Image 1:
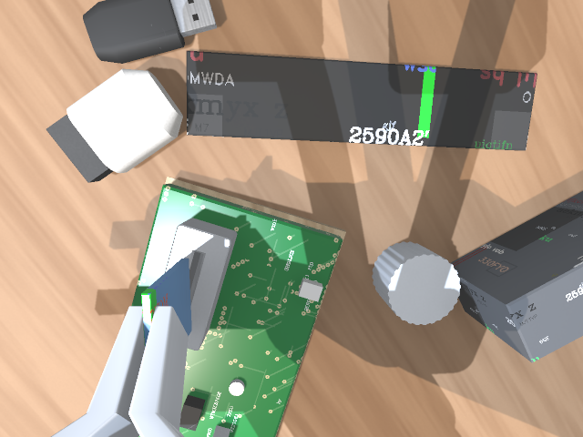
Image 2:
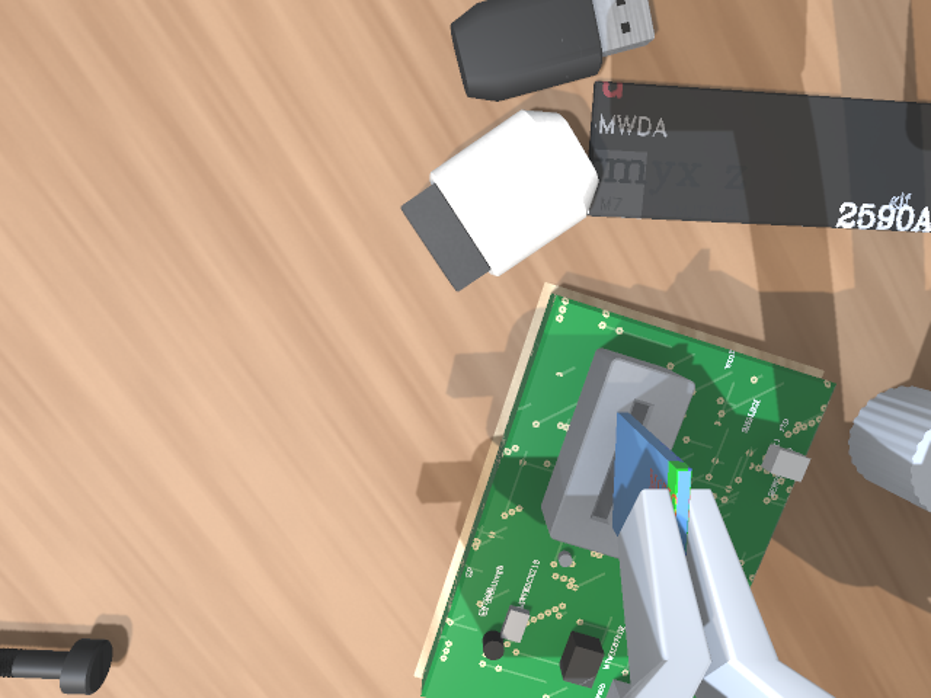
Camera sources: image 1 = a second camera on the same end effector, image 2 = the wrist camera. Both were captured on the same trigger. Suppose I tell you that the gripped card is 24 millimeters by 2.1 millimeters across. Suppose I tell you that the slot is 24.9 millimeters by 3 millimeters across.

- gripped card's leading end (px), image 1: [187, 294]
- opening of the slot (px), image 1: [188, 289]
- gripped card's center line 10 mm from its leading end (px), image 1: [177, 306]
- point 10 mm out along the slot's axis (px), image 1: [179, 301]
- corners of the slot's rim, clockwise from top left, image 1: [194, 251], [203, 254], [183, 326], [174, 323]
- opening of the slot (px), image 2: [621, 462]
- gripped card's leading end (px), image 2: [619, 470]
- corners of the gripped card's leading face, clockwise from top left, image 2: [616, 411], [627, 411], [622, 526], [611, 526]
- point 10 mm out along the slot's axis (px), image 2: [636, 481]
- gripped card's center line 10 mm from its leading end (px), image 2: [634, 489]
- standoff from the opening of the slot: 0.2 mm
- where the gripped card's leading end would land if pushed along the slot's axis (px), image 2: [619, 469]
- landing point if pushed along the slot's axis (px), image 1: [187, 294]
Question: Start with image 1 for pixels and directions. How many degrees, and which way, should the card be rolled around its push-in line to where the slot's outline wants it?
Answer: 17° clockwise.
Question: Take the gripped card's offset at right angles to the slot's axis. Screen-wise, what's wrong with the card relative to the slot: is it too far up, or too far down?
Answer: It's too far down on the screen.
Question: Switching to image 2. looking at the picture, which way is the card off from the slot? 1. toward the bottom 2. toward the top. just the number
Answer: 1
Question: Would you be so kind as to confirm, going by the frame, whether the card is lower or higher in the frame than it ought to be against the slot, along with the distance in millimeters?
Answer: Lower, 1.5 mm
